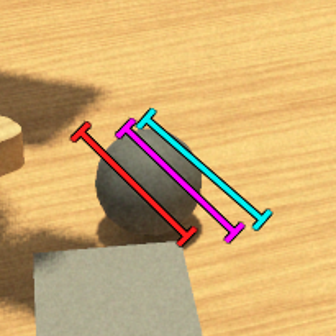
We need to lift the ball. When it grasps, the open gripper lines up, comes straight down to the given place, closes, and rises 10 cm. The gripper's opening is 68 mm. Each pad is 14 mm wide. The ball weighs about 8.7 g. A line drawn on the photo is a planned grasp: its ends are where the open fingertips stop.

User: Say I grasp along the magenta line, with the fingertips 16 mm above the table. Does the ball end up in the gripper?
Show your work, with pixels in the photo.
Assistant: Open fingertips: [125, 128] and [234, 232]
Way in: clear.
The fingers overlap it by 14 mm from their tips.
Width at the pads: 29 mm
Once gripped, the pads press on it about 10° from head-on.
Weight: about 8.7 g
Center of mass: [148, 182], 7 mm horizontally from the middle of where it's gripped
The pads can hold that.
Answer: Yes
